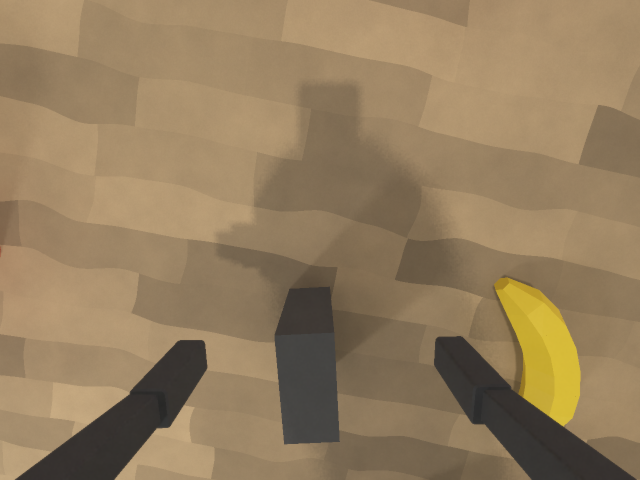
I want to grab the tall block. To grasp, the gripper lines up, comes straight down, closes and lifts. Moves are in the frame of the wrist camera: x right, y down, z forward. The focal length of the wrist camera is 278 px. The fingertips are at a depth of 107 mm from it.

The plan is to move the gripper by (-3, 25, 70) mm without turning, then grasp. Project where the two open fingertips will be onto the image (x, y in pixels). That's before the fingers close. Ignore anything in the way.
(246, 348) and (383, 346)

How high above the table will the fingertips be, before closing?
44 mm

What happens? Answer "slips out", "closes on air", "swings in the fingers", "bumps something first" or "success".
success
